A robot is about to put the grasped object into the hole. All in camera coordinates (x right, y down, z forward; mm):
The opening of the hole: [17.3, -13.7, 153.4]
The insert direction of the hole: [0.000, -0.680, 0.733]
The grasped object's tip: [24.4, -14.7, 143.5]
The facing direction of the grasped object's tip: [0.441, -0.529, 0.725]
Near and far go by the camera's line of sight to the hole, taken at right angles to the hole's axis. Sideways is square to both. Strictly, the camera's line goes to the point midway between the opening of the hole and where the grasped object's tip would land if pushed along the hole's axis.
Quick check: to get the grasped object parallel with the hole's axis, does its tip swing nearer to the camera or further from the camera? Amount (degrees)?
13 degrees nearer
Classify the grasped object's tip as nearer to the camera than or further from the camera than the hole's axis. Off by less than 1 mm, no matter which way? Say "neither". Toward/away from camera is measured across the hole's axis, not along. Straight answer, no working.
Nearer
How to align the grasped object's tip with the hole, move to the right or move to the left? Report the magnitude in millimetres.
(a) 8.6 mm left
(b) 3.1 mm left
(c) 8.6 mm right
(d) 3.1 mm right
a
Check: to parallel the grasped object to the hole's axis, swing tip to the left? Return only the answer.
Yes
